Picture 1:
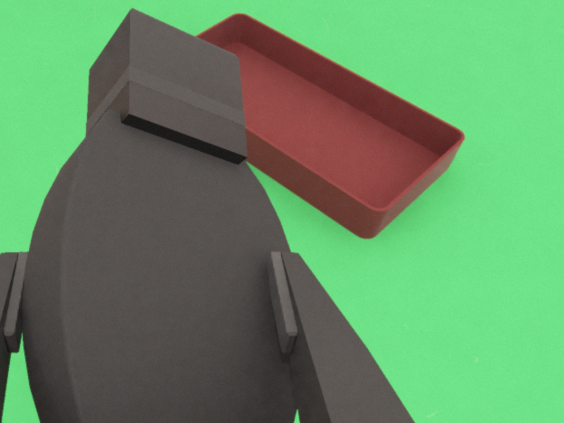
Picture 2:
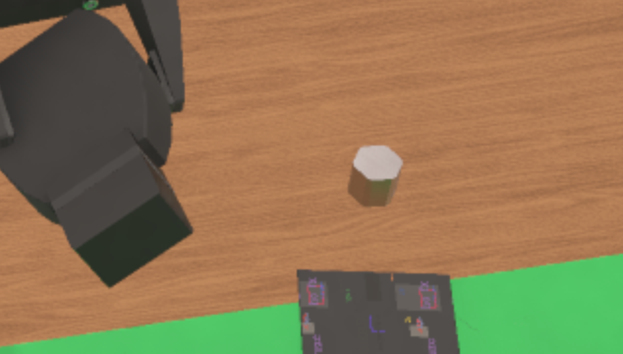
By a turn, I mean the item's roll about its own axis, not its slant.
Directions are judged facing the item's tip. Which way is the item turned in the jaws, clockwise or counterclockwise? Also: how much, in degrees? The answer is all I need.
Counterclockwise, 29.6°
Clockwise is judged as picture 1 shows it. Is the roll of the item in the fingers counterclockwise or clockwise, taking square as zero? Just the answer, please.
Clockwise
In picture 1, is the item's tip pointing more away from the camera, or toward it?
Away
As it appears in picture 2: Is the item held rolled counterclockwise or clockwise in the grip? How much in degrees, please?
Counterclockwise, 29.6°
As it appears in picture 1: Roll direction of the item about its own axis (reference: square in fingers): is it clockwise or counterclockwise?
Clockwise
